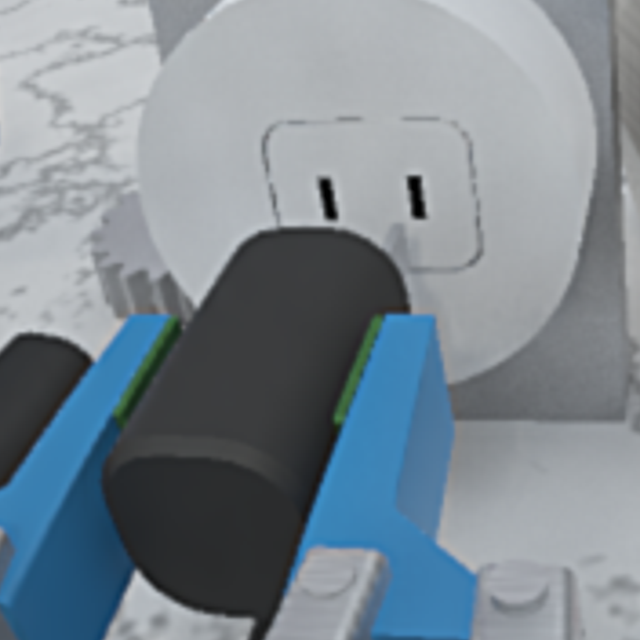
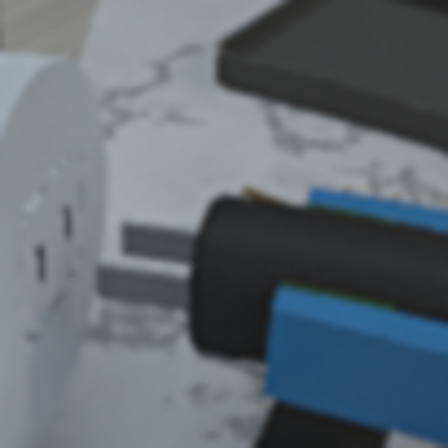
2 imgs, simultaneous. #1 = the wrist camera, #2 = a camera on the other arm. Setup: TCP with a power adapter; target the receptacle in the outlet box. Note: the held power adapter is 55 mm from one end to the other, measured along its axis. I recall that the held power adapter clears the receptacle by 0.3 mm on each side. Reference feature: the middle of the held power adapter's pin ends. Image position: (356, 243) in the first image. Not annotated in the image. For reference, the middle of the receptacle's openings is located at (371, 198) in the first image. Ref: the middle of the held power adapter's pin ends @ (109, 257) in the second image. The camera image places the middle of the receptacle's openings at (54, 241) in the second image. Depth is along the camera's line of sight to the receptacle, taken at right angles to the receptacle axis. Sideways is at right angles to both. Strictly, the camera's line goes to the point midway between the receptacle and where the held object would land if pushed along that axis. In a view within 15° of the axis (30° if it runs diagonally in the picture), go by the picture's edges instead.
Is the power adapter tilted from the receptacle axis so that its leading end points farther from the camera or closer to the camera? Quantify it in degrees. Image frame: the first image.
1 degree farther
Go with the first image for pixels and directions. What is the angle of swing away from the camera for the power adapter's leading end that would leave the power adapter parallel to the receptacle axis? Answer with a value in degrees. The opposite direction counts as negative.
-1
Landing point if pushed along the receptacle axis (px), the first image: (373, 208)
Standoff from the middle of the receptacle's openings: 9.1 mm
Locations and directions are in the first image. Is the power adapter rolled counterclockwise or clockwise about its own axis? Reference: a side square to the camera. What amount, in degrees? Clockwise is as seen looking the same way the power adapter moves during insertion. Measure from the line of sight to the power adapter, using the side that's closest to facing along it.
33 degrees counterclockwise
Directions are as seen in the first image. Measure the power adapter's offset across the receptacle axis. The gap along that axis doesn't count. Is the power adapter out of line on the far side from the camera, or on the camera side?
On the far side from the camera, 1.3 mm.
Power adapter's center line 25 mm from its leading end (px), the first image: (299, 357)
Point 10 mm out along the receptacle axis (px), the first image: (352, 236)
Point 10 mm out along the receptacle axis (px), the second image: (114, 250)
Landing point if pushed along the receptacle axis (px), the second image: (55, 249)
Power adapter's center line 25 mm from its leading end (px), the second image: (265, 282)
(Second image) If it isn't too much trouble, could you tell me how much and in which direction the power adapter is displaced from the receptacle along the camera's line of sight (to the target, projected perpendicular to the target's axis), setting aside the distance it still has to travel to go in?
0.9 mm away from the camera
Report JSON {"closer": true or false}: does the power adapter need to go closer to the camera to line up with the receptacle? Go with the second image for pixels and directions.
{"closer": true}
